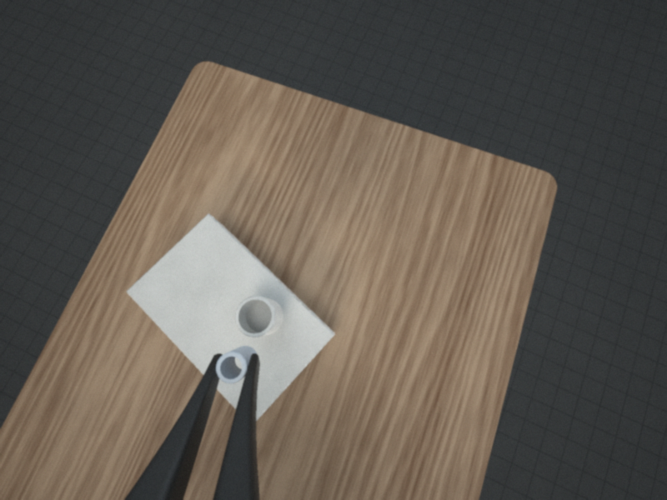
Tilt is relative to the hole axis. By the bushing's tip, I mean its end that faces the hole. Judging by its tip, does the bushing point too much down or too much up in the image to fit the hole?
up

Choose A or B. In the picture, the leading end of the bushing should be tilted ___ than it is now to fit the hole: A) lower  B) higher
A

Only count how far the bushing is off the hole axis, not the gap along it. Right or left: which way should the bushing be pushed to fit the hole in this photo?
It should be pushed to the right.

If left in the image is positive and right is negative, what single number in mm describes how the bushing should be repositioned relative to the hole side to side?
-2.5 mm

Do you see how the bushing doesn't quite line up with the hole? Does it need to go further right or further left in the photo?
It needs to go further right.

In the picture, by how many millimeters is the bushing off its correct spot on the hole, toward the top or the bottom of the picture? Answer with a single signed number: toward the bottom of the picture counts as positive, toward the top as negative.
+15.8 mm

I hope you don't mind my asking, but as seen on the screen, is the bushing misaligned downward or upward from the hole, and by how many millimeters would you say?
Downward, 15.8 mm
